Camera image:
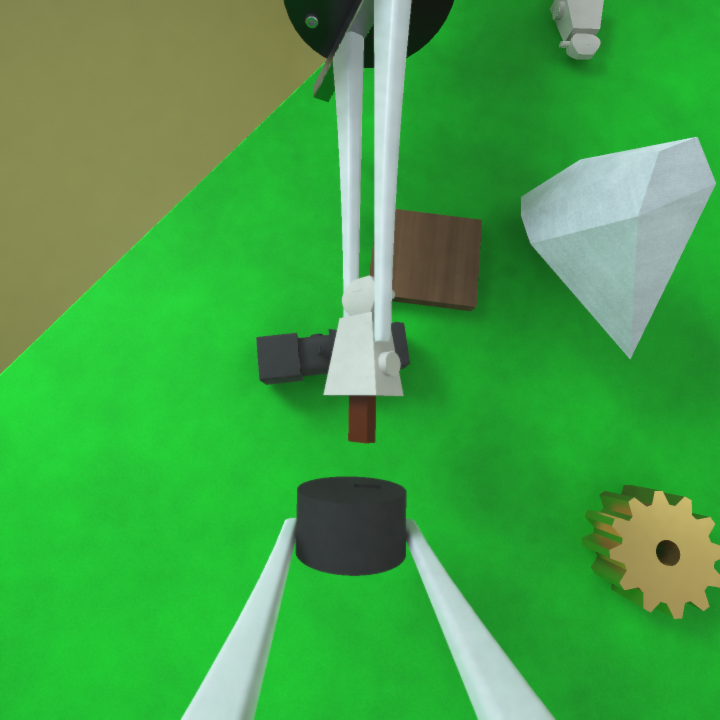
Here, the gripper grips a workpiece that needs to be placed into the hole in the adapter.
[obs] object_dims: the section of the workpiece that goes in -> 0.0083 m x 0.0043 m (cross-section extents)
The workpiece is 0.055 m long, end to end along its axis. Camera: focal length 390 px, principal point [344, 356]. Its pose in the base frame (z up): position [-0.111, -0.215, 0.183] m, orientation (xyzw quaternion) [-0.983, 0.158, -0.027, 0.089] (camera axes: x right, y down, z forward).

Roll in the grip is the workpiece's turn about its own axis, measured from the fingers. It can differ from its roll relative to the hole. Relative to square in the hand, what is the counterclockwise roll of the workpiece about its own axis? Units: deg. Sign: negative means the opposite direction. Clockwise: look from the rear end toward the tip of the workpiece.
20

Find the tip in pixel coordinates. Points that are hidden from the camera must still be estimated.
[361, 442]

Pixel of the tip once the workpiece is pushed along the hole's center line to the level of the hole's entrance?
[361, 485]

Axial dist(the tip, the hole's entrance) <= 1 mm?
No

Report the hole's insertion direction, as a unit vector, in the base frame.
[-0.33, -0.94, -0.10]

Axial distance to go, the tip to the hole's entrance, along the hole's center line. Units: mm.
13.9 mm

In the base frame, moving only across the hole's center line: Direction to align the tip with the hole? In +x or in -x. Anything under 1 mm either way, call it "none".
+x

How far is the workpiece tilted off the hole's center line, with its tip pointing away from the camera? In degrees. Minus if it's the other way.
-2

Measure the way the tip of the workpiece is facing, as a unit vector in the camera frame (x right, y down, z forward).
[-0.02, 0.99, -0.12]

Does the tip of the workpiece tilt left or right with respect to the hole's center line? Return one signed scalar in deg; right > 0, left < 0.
0

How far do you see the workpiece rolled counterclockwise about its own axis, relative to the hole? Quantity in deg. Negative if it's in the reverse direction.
-40

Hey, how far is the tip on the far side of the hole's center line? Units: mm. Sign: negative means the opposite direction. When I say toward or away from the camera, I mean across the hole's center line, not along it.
0.1

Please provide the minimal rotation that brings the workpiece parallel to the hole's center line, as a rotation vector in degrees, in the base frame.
[2, -1, 0]
